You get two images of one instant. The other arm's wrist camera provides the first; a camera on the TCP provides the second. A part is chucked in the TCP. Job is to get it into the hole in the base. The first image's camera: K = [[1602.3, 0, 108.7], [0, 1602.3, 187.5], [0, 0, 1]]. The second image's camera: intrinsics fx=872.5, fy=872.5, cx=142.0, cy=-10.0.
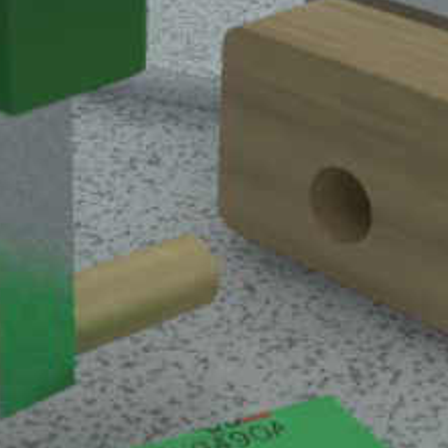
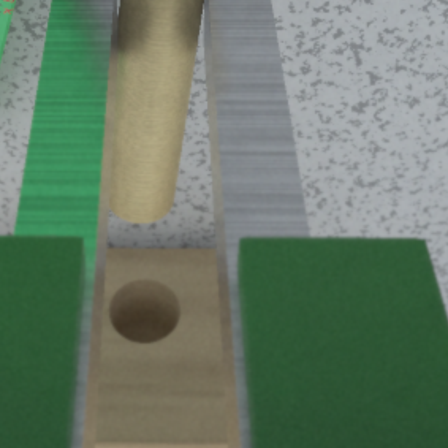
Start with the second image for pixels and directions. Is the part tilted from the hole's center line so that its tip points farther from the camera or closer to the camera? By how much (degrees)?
0°
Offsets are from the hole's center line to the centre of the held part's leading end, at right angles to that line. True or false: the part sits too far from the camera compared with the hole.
False
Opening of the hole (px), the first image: (339, 205)
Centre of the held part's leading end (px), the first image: (194, 269)
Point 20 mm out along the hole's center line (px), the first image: (270, 237)
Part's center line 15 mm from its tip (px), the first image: (129, 293)
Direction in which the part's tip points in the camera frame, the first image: [0.80, -0.26, 0.54]
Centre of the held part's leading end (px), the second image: (139, 195)
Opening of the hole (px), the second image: (144, 310)
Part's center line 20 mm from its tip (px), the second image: (147, 123)
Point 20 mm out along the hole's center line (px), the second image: (143, 256)
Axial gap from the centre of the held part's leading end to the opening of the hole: 40.8 mm
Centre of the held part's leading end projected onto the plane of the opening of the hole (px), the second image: (142, 313)
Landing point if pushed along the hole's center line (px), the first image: (342, 202)
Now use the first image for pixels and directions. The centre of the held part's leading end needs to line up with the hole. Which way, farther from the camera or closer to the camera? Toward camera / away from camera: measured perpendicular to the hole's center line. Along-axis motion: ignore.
Farther
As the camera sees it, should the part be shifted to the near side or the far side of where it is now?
the far side
